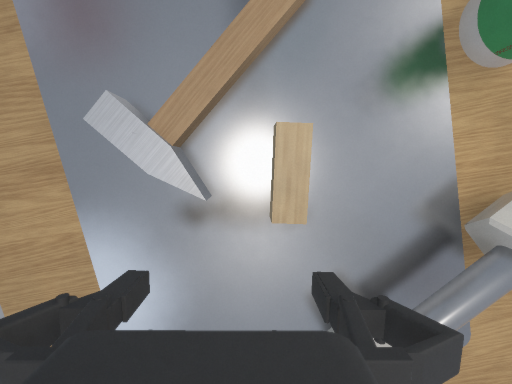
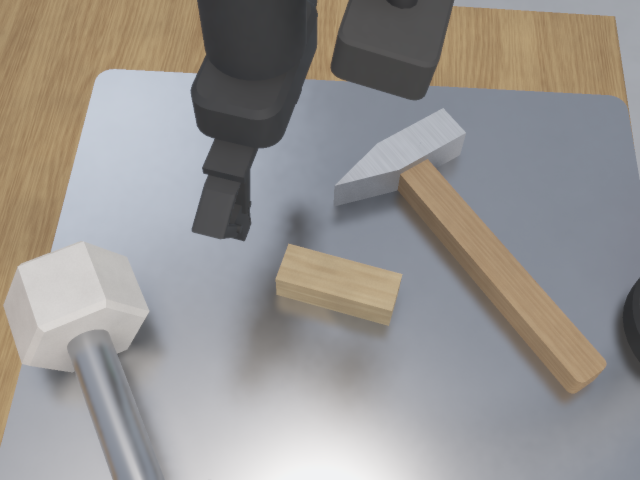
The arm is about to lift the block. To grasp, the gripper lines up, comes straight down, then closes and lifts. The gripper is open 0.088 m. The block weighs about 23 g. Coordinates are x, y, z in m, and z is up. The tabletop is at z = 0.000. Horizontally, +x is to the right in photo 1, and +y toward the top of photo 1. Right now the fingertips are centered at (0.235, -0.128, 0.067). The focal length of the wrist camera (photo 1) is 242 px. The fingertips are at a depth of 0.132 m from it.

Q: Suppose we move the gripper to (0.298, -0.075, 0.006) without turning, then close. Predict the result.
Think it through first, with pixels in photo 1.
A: Open fingertips: (261, 175) and (374, 177)
Their height above the table: 0.006 m
Way in: clear.
The fingers overlap it by 0.015 m from their tips.
Width at the pads: 0.025 m
Once gripped, the pads press on it head-on.
Weight: about 23 g
Center of mass: (289, 173), 0.002 m horizontally from the middle of where it's gripped
The pads can hold that.
Answer: It's held firmly, and lifts cleanly.
